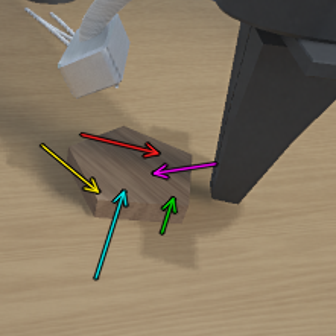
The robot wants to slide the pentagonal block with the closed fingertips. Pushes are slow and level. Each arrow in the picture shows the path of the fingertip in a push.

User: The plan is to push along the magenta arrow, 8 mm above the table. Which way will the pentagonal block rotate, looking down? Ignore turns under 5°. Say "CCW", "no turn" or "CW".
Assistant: no turn
